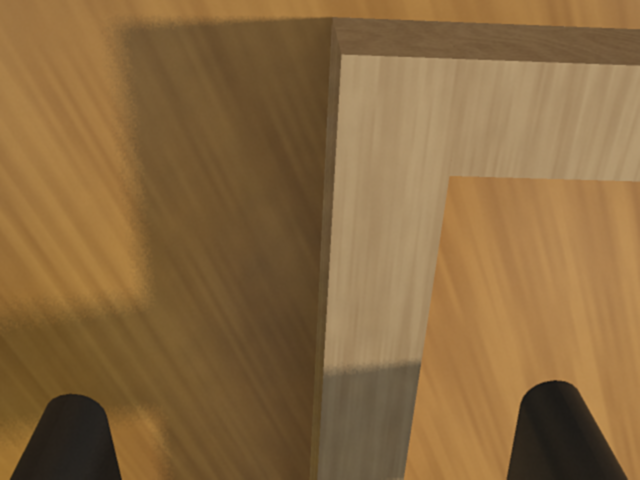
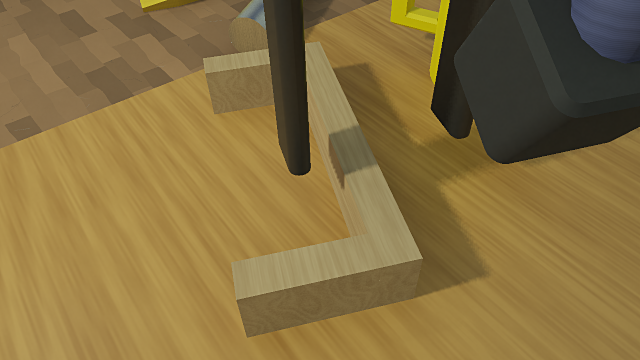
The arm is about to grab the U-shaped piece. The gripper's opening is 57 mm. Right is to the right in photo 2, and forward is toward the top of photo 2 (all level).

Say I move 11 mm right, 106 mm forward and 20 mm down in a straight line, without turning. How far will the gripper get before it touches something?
About 40 mm
